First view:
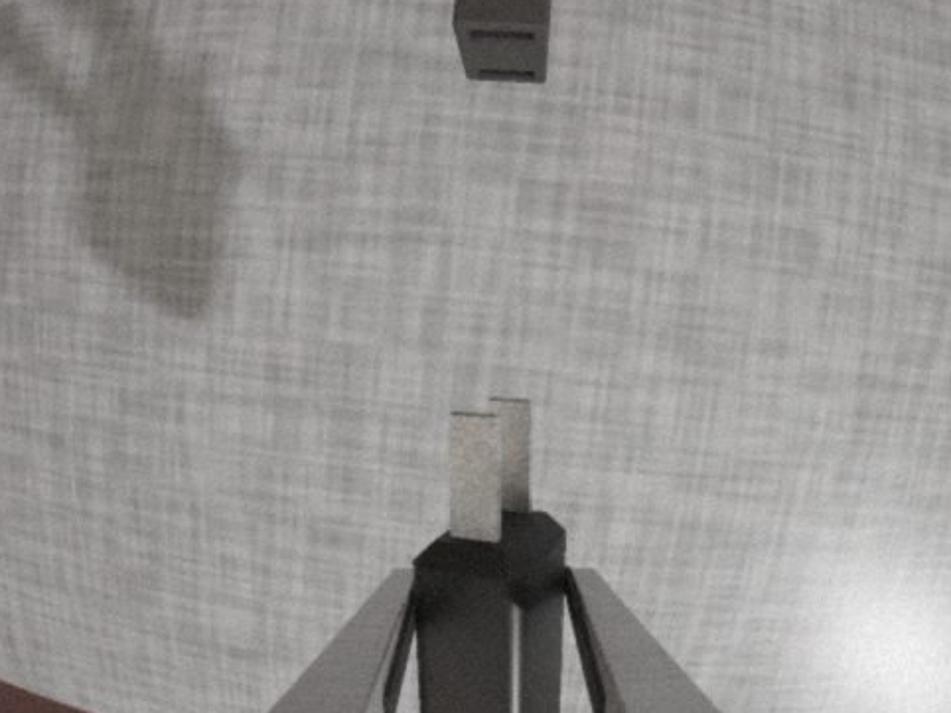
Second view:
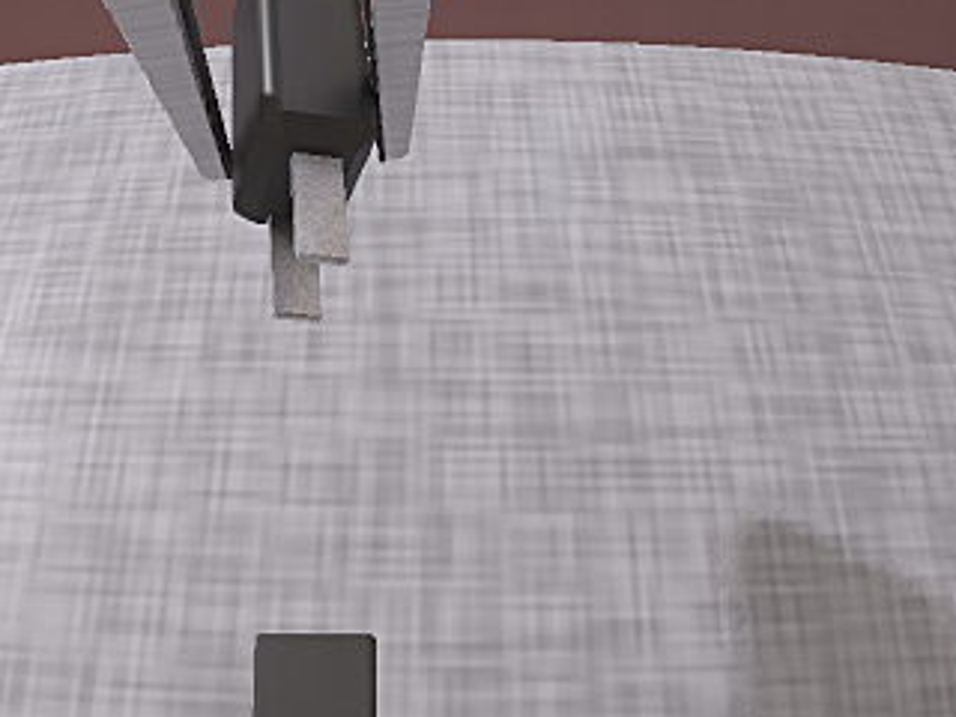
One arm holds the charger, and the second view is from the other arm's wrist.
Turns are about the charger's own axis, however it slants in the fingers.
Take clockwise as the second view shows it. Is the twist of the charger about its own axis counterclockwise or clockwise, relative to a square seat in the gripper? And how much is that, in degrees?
clockwise, 21°
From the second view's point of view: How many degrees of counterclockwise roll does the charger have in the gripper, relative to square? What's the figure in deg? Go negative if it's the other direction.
-21
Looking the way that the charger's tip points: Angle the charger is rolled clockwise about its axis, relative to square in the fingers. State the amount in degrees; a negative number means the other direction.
-21
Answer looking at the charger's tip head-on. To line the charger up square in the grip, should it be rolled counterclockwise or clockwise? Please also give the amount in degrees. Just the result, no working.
counterclockwise, 21°
